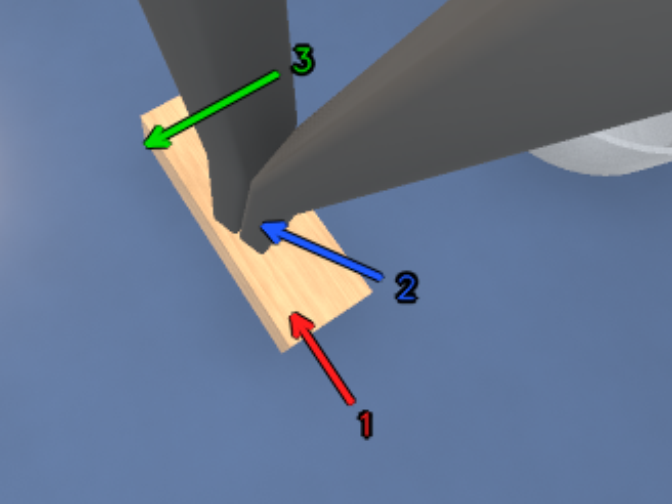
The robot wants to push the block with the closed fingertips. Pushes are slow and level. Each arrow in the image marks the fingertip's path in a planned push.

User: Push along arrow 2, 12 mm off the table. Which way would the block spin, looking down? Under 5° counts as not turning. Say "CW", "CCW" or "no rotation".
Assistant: CW
